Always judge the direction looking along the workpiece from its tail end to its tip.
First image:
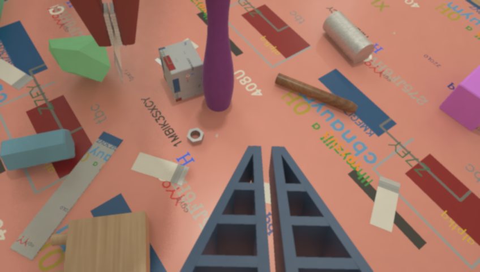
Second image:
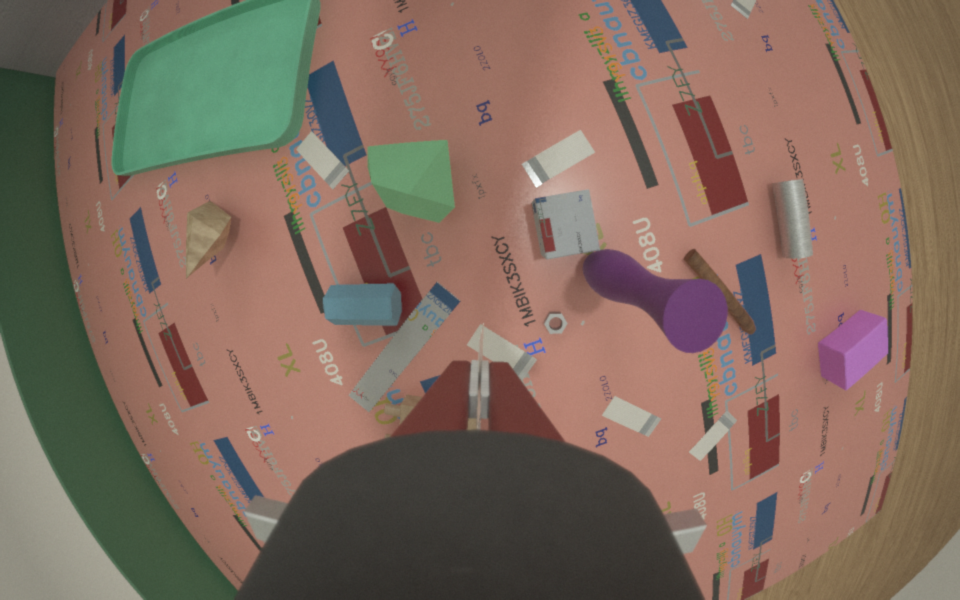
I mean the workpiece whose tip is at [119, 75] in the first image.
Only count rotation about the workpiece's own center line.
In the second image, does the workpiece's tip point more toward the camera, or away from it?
away

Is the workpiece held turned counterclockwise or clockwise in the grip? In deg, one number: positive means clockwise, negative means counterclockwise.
4
